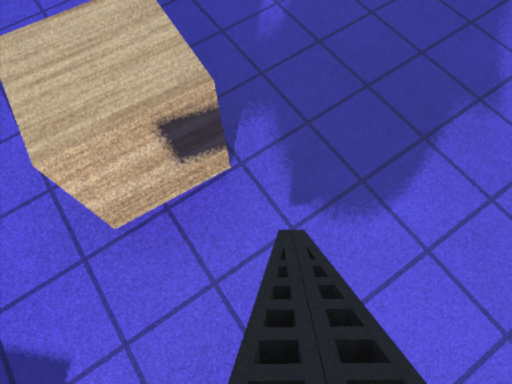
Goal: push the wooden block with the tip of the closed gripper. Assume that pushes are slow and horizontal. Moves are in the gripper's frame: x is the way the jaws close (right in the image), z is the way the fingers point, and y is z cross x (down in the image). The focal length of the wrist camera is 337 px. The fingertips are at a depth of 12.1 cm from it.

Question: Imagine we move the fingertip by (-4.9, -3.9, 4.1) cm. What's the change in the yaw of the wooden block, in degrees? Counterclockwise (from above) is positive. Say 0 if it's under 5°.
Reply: 16
